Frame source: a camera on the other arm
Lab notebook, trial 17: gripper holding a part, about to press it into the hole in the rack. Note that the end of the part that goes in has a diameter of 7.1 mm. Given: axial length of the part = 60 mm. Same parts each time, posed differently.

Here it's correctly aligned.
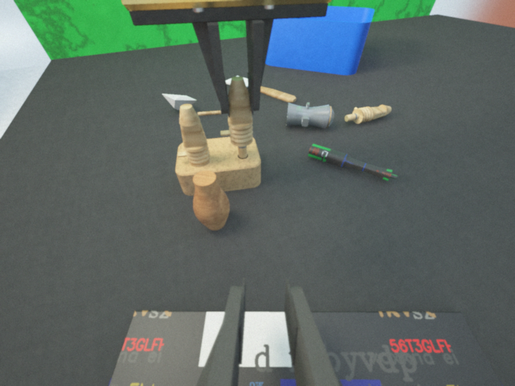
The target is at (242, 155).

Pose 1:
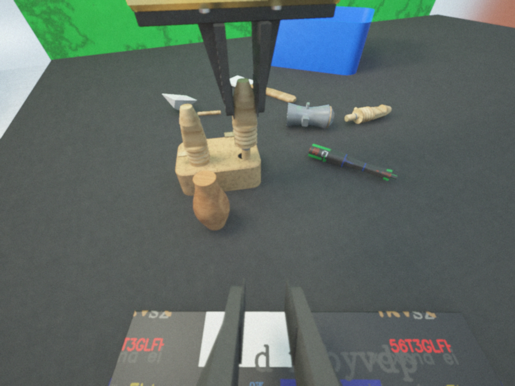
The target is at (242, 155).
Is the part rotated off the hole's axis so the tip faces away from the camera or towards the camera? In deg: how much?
0 degrees
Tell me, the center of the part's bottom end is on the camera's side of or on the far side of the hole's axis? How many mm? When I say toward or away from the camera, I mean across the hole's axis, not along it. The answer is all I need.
Camera's side, 3.0 mm
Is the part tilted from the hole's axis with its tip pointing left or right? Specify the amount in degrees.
Left, 1 degree
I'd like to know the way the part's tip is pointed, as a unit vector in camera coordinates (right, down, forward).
[0.00, 0.68, 0.74]

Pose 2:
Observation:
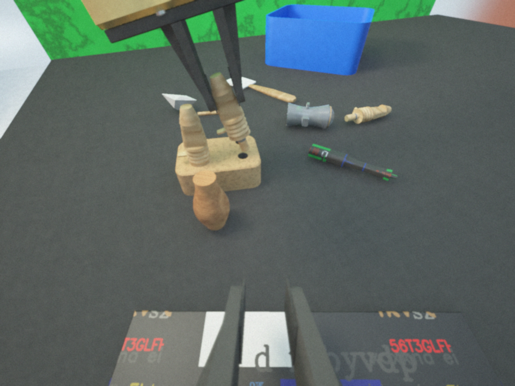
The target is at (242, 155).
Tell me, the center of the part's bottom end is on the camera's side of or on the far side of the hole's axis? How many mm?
Far side, 4.6 mm
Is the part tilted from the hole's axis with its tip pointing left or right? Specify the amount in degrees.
Right, 16 degrees
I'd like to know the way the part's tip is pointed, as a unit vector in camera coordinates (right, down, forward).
[0.28, 0.64, 0.72]

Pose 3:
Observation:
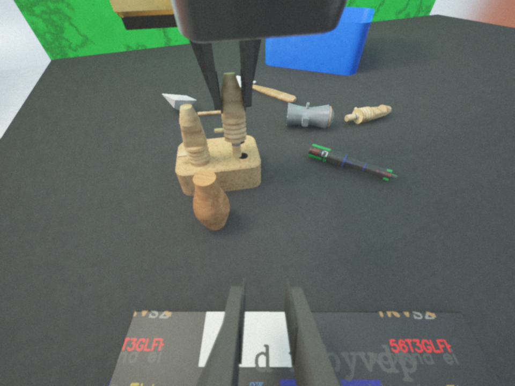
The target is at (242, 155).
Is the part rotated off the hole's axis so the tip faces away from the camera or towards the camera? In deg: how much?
Towards, 11 degrees
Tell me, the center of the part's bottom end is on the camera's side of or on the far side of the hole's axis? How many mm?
Camera's side, 0.5 mm
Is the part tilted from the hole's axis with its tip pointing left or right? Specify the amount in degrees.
0 degrees
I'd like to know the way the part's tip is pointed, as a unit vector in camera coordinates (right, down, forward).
[0.03, 0.81, 0.59]

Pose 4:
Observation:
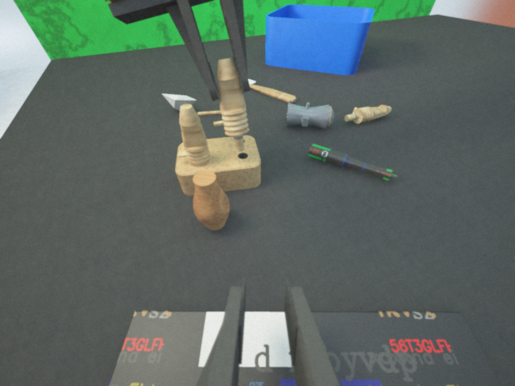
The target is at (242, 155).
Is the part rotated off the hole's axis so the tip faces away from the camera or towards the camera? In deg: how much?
Towards, 12 degrees
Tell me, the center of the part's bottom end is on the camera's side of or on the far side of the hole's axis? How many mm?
Camera's side, 7.0 mm
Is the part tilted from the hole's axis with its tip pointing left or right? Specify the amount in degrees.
Right, 5 degrees
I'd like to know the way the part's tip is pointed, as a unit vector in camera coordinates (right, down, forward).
[0.11, 0.81, 0.58]

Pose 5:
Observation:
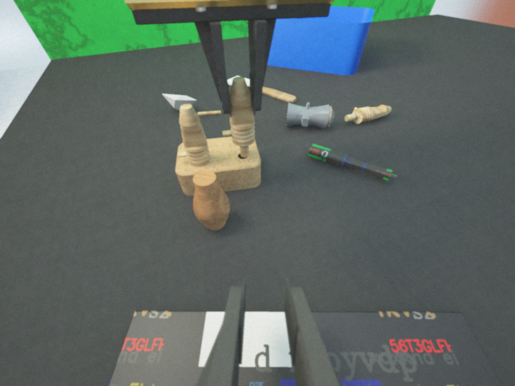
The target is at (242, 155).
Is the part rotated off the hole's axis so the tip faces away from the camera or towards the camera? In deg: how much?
Away, 2 degrees
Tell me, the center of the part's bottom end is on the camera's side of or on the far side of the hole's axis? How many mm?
Far side, 0.7 mm
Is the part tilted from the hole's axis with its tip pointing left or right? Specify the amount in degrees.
Right, 1 degree
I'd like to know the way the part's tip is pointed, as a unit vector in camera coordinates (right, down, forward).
[0.02, 0.65, 0.76]

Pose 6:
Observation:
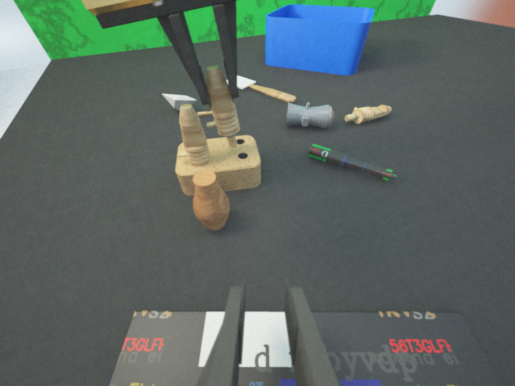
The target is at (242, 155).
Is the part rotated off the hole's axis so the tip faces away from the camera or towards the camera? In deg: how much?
0 degrees
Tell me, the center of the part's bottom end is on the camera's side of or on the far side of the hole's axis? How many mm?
Far side, 8.9 mm
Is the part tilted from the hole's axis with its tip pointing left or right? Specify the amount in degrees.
Right, 7 degrees
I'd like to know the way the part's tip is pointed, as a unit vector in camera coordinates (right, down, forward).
[0.14, 0.66, 0.74]
